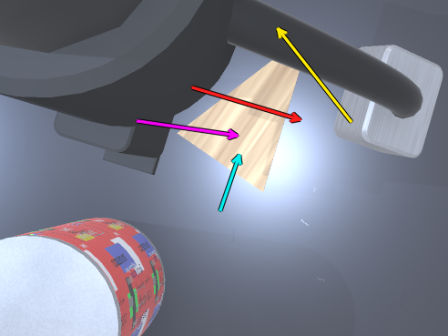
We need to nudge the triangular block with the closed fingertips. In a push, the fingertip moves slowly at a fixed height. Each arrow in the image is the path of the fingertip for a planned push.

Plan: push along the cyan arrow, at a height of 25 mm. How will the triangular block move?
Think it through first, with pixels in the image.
The push goes from [220, 210] to [239, 155].
In the image, it goes mostly up.
The center of mass is at [252, 121].
The push's line passes through the center of mass.
Pushing up, through the center of mass, slides it with almost no turn.
Answer: It slides along with almost no turn.
